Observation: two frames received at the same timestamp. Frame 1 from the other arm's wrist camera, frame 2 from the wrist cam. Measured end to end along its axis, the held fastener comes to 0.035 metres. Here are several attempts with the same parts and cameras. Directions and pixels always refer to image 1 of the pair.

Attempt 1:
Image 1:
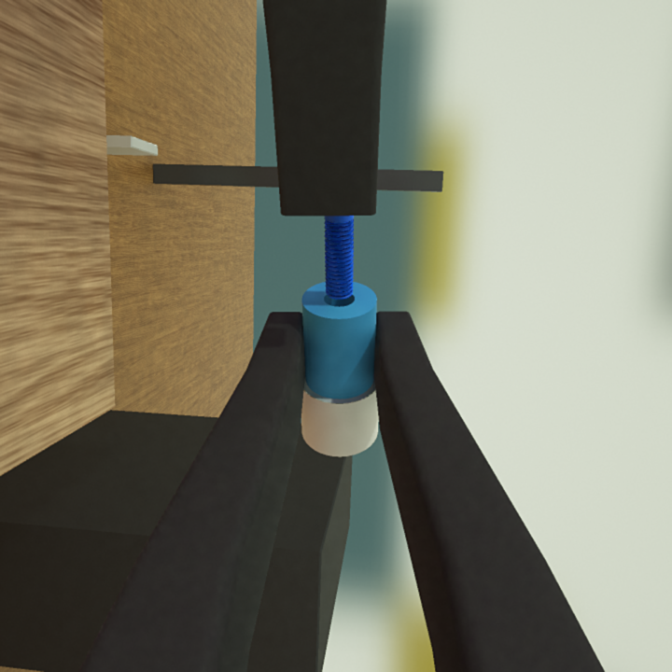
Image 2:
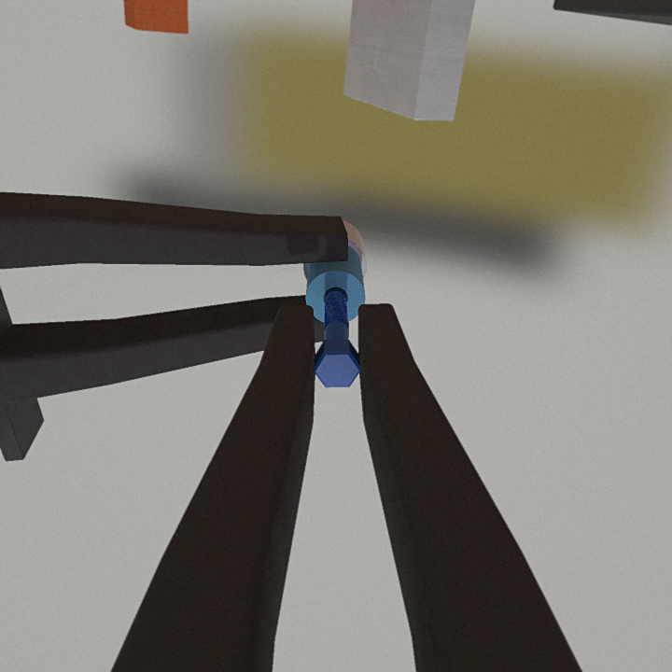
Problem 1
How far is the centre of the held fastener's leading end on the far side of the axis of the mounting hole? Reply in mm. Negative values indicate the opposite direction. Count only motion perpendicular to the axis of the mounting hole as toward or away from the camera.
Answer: 0.0
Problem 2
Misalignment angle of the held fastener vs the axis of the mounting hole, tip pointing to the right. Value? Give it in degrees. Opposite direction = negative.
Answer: 0
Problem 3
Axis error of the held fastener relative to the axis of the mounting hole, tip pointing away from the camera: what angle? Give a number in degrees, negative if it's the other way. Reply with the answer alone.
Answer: 0
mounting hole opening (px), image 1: (339, 298)
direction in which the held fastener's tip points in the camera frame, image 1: [0.01, 0.82, 0.57]

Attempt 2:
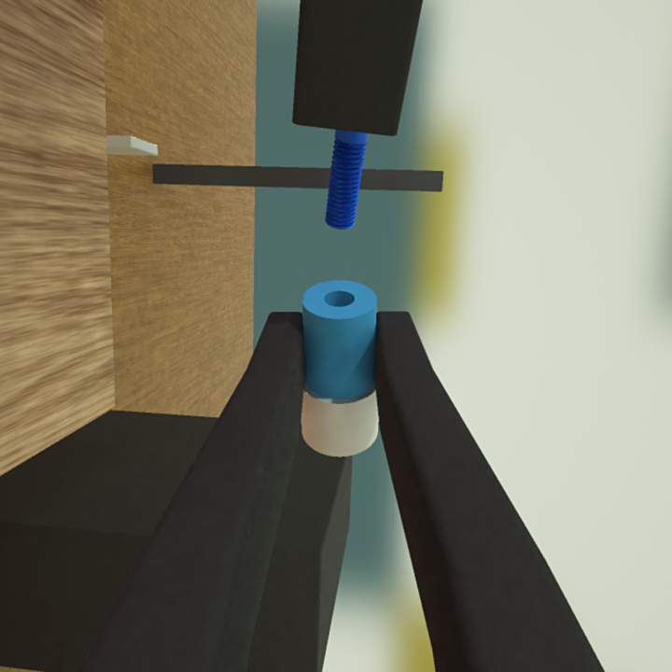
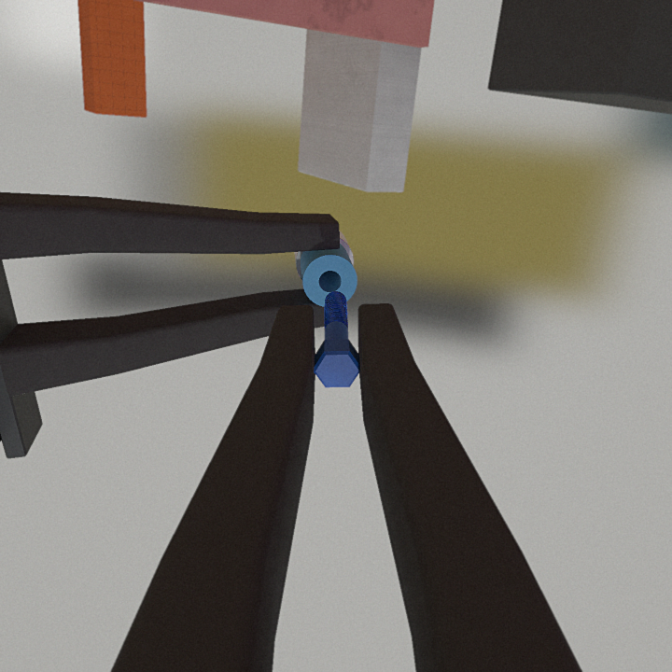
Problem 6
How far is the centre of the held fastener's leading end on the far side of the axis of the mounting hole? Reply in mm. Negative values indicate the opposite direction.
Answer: 0.1
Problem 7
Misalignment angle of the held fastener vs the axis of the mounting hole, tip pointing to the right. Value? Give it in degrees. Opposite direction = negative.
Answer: -7
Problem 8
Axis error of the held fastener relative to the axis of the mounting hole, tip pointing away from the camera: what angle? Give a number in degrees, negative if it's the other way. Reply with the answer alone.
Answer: 5
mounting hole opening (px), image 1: (339, 298)
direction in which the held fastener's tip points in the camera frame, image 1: [-0.12, 0.77, 0.63]

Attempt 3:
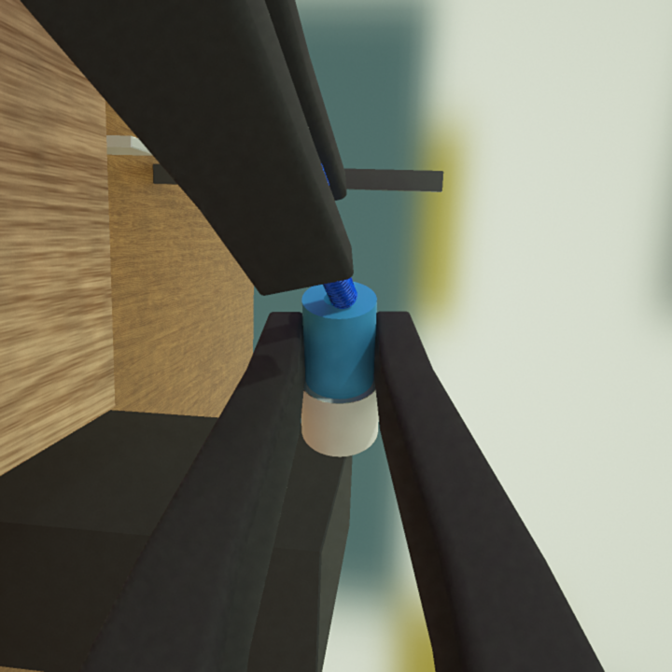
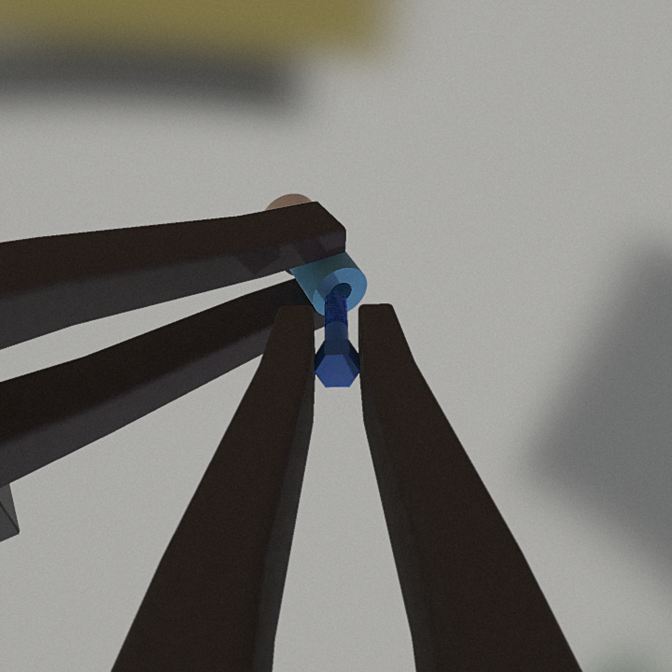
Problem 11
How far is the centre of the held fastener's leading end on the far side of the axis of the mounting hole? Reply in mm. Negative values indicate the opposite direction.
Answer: -2.0
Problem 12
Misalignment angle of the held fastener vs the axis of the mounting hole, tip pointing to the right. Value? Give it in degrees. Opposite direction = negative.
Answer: 14
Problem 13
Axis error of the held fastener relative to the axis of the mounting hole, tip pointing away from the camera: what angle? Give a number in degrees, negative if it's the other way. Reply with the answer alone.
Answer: 25
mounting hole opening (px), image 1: (339, 298)
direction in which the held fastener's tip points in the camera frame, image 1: [0.25, 0.50, 0.83]

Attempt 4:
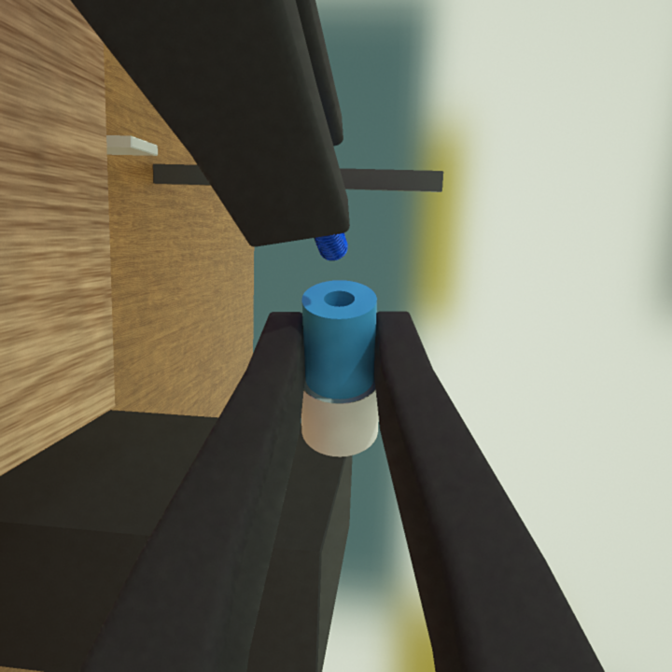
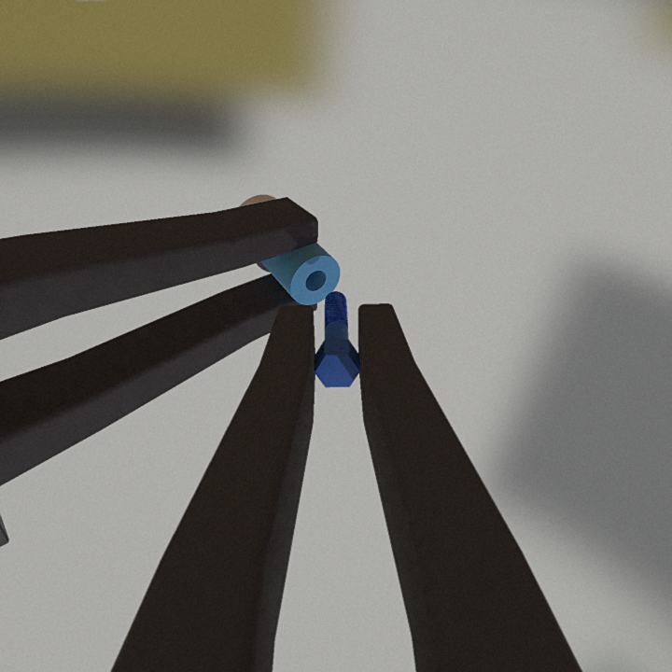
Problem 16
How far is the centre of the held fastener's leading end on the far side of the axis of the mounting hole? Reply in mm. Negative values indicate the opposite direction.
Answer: -0.7
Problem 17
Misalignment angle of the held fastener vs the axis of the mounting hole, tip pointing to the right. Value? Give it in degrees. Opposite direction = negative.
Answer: 11
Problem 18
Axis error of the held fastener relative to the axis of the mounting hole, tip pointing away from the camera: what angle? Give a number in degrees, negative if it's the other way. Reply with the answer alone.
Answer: 30
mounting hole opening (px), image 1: (339, 298)
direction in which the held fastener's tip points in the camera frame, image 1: [0.19, 0.42, 0.89]

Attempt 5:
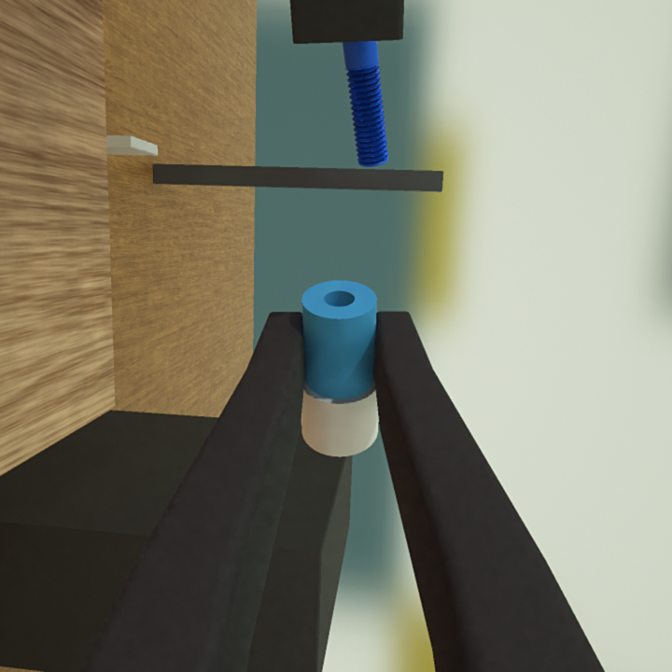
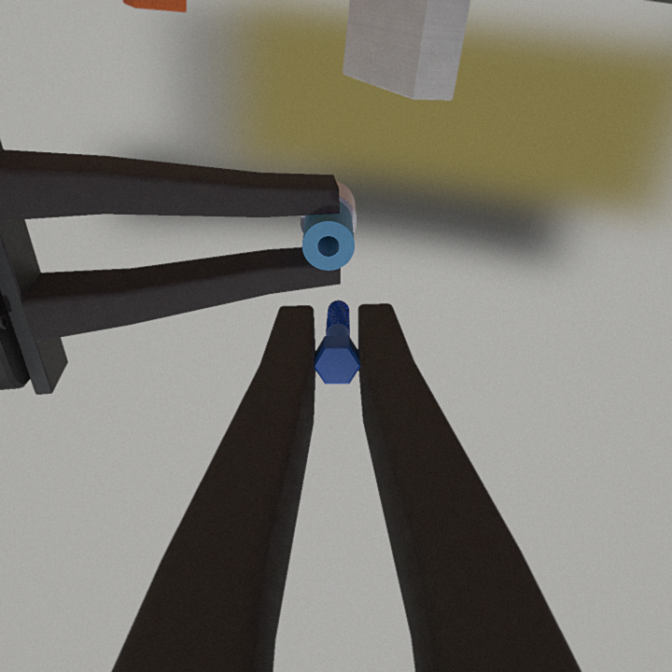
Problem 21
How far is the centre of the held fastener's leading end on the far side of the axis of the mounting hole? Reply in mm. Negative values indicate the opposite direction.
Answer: 2.7
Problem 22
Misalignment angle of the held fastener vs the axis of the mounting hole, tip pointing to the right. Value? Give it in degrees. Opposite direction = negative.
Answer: 8
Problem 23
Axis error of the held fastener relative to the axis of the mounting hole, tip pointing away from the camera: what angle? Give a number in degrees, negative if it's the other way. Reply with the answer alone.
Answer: 2
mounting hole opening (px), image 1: (339, 298)
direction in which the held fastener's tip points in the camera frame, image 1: [0.15, 0.80, 0.58]

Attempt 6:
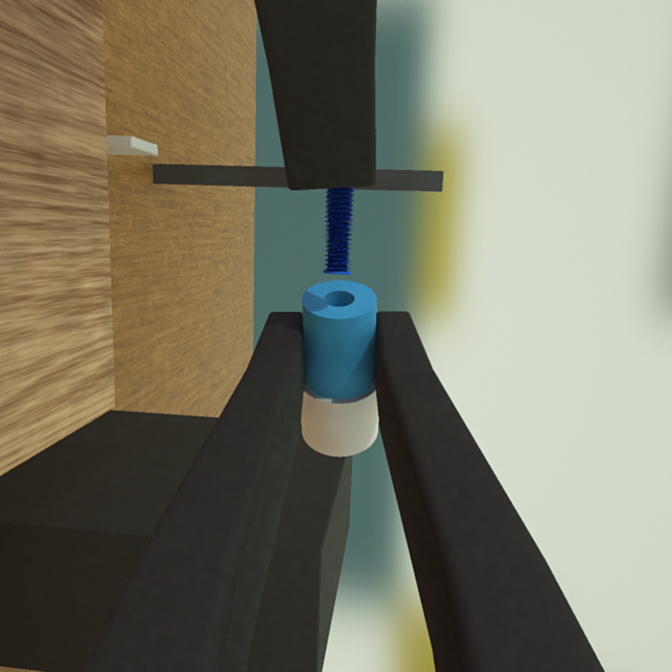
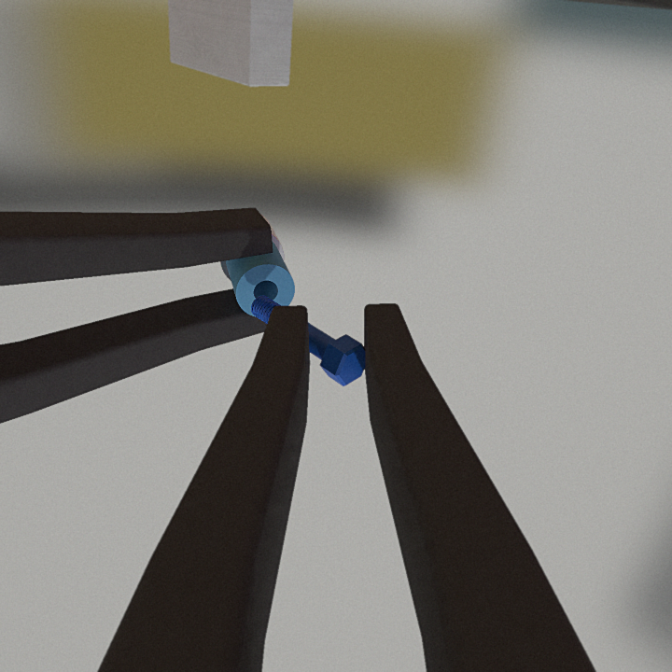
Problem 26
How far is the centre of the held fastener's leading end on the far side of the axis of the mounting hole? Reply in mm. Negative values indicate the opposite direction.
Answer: -3.0
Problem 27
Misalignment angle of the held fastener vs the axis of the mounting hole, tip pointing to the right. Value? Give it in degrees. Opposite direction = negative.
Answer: -2
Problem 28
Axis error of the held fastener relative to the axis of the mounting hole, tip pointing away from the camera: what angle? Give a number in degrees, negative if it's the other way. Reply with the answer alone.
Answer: -27
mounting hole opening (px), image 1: (339, 298)
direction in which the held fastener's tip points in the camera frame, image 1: [-0.04, 0.99, 0.13]
